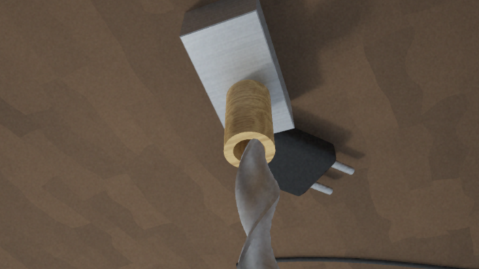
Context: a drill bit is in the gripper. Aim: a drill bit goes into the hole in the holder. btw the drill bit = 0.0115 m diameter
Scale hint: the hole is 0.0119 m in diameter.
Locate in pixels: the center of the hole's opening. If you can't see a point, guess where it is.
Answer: [249, 151]

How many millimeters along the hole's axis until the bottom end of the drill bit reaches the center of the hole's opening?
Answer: 25 mm

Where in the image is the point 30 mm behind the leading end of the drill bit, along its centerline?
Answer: [259, 245]

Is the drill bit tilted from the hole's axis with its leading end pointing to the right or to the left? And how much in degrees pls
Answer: 0°

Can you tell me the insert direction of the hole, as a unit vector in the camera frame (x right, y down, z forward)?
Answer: [0.02, -0.72, 0.70]

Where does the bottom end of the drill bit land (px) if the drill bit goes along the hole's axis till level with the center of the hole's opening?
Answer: [253, 100]

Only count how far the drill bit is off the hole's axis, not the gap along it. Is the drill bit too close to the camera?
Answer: Yes.

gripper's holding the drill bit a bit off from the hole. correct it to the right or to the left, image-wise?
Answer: to the left

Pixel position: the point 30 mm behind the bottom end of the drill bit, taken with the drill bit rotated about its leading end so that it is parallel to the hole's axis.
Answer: [259, 245]

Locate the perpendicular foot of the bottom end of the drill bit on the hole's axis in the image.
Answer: [250, 205]
